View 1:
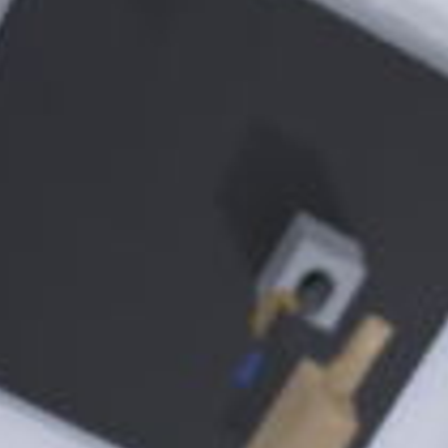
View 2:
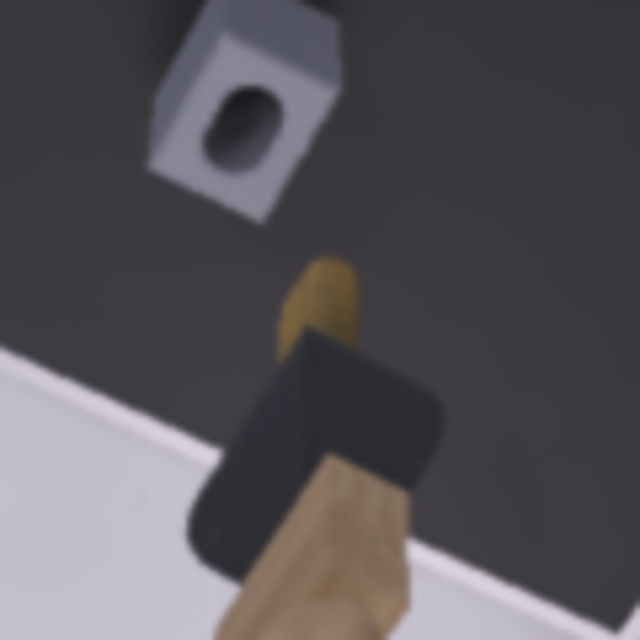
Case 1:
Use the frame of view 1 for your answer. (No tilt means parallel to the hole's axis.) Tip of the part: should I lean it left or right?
Right.

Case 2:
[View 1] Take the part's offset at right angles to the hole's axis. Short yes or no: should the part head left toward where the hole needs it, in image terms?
No

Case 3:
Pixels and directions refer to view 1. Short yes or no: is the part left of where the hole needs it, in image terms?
Yes

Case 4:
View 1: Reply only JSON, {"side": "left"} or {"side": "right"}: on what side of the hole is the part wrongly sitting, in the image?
{"side": "left"}

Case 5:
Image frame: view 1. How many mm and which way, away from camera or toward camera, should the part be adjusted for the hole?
4.4 mm away from the camera.

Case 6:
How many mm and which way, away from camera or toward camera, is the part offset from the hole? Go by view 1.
4.4 mm toward the camera.
